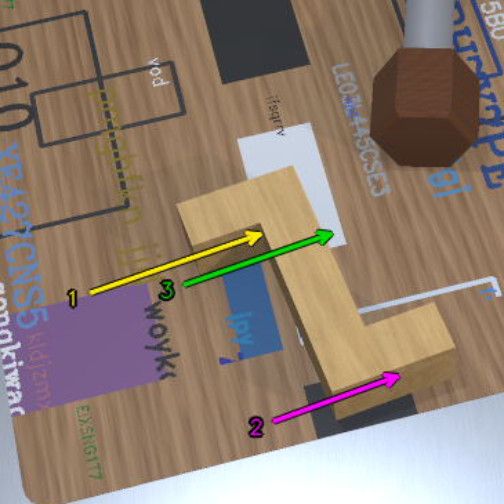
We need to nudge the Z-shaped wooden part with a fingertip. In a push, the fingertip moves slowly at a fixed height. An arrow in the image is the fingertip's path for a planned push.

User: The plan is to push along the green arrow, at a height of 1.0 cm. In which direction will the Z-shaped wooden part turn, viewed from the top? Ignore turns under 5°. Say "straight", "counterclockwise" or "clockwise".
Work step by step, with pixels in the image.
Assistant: The push goes from (185, 284) to (330, 234).
In the image, it goes mostly right.
The center of mass is at (313, 289). Projected to the push's height, it's at (314, 294).
The push's line passes above the center of mass.
Pushing right, above the center of mass, turns it clockwise.
Answer: clockwise
